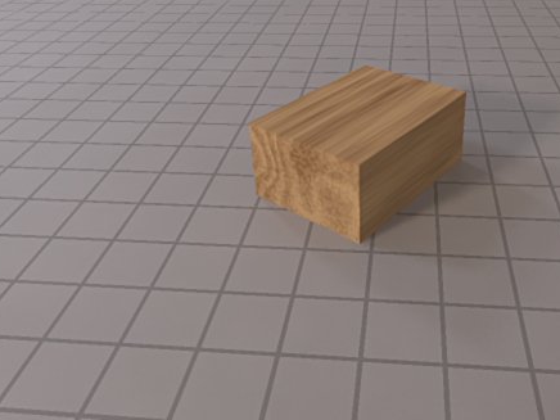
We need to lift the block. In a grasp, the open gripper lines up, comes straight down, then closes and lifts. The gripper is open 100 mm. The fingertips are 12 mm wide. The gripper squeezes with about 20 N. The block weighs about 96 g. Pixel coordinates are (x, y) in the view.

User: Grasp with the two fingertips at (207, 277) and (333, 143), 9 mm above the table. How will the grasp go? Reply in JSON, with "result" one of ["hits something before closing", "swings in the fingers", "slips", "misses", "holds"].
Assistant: {"result": "hits something before closing"}
